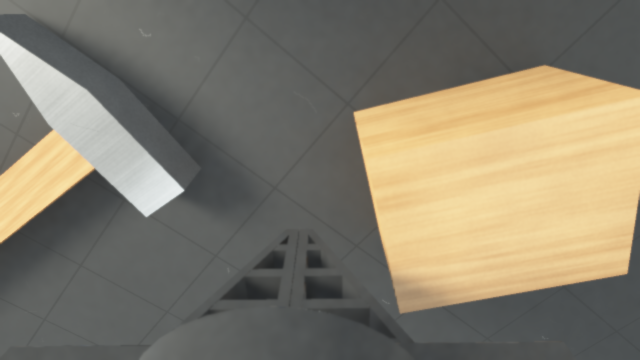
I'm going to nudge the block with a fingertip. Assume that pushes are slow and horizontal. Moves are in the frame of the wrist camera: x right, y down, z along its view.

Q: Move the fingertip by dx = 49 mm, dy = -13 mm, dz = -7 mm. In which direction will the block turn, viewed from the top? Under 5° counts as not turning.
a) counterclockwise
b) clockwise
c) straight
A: c

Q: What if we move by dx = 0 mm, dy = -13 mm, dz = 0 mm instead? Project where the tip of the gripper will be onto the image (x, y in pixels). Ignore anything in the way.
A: [301, 205]

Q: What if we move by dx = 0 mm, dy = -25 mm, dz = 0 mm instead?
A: [300, 173]

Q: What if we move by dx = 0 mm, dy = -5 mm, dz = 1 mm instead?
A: [300, 230]
